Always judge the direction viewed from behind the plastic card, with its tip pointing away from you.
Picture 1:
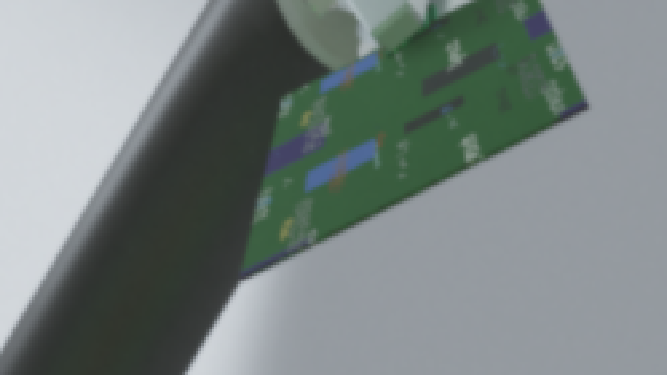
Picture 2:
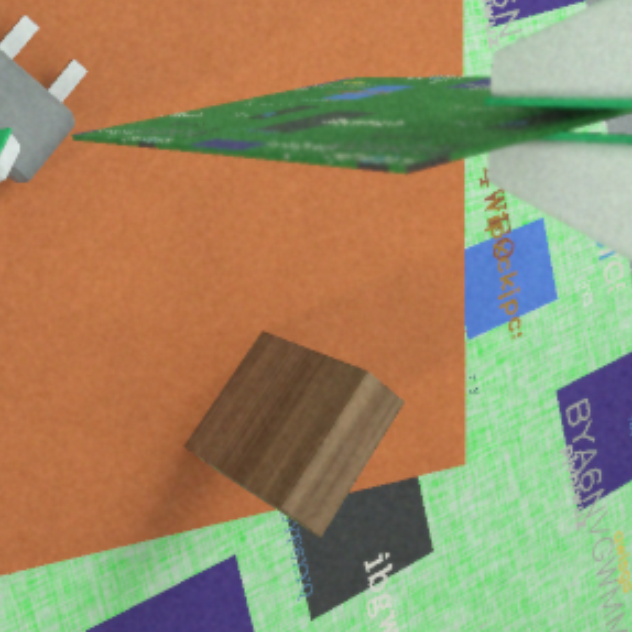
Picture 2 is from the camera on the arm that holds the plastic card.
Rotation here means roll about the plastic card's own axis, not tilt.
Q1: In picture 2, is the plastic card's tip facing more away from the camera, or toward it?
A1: away
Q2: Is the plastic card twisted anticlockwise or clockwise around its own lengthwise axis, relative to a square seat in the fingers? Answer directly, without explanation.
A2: anticlockwise
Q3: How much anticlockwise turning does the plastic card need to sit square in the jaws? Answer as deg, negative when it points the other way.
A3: -12
